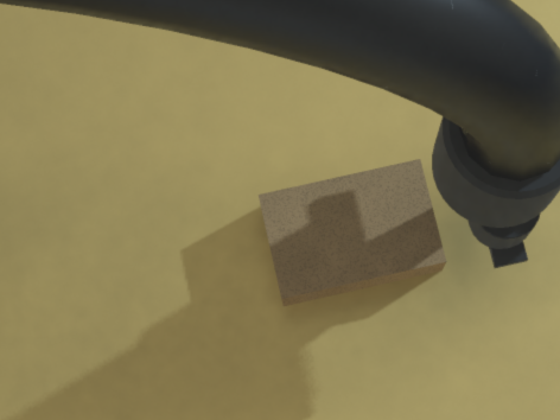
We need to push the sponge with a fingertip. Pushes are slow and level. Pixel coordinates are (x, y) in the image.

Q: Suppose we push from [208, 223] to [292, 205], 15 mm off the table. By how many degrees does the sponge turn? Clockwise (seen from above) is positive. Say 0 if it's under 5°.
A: 10
